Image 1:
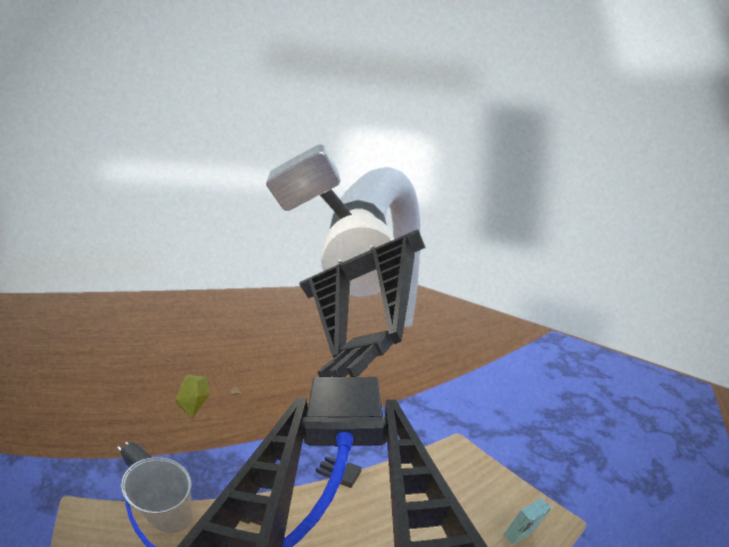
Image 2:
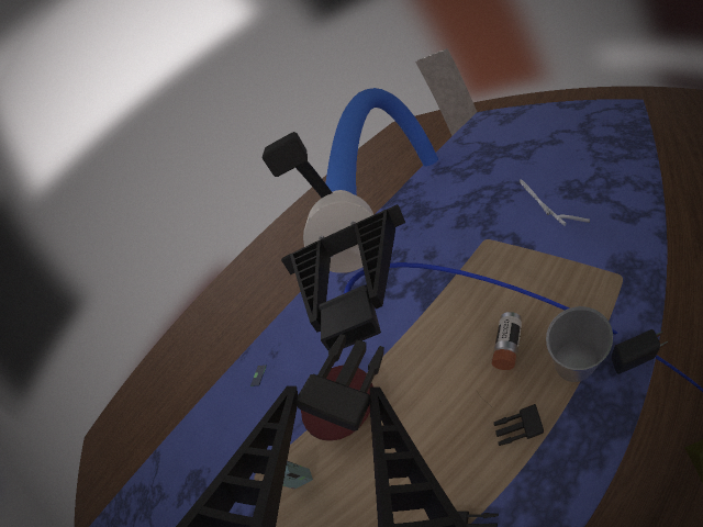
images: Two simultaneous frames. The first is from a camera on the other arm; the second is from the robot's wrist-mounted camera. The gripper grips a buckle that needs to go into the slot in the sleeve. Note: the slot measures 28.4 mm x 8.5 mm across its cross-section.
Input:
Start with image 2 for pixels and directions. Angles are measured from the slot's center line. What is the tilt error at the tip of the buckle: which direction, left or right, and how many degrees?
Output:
Right, 29°
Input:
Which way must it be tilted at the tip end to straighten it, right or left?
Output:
left
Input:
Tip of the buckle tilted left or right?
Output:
Right
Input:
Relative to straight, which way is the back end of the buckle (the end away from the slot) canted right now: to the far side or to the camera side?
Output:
Far side
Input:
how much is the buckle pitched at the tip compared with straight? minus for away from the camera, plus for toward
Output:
+11°
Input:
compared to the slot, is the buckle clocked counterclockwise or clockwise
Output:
clockwise
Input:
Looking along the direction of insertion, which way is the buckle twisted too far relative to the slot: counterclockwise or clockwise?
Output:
clockwise
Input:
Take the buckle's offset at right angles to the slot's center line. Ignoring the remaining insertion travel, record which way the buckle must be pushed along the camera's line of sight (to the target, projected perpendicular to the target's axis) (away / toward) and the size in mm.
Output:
Away, 1.9 mm
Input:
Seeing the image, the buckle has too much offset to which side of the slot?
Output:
The right
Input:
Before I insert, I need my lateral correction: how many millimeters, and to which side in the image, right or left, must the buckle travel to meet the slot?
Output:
5.4 mm, left
